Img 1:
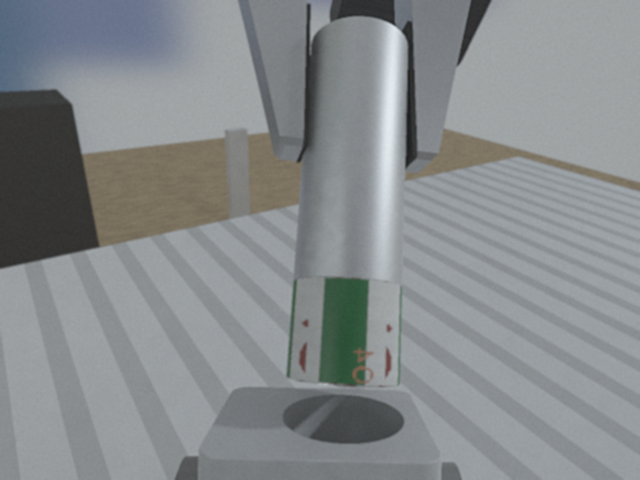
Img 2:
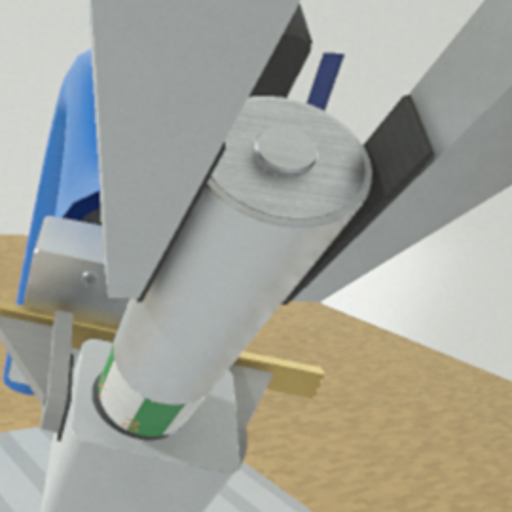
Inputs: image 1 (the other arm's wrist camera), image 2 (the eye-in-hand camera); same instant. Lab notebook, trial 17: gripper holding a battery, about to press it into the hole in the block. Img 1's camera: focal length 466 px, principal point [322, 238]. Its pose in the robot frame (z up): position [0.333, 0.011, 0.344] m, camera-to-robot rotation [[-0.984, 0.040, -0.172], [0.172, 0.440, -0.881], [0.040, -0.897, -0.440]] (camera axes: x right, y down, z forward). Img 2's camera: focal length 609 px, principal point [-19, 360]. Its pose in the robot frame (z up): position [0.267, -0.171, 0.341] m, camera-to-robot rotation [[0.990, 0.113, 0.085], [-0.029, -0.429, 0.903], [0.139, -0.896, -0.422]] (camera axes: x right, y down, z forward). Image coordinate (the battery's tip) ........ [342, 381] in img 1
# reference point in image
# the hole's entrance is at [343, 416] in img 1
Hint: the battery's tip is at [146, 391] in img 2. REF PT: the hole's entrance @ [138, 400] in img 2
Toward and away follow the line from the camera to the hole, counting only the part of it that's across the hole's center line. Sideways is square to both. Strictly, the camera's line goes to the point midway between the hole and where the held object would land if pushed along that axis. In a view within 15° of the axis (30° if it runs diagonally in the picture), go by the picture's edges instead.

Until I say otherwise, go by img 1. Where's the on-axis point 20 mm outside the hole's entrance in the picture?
[345, 306]

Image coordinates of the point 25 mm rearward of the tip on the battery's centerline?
[348, 249]

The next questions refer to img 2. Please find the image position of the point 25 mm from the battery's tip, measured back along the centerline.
[177, 337]

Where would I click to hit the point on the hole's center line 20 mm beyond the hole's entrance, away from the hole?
[165, 342]

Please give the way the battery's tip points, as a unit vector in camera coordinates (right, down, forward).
[0.01, 0.45, 0.89]

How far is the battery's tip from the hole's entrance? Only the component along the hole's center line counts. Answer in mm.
5.6 mm

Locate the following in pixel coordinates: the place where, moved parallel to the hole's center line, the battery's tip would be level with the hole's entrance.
[138, 406]

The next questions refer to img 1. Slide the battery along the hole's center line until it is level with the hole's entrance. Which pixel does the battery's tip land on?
[341, 412]

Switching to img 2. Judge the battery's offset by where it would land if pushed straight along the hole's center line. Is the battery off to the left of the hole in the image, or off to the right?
It's off to the right.

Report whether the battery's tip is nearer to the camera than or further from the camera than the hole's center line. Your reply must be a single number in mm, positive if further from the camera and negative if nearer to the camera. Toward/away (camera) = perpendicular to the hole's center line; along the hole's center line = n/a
-1.7

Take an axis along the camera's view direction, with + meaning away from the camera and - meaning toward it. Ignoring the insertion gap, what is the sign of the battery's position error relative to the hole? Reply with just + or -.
-

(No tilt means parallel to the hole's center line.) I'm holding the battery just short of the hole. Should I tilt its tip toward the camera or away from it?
Toward the camera.
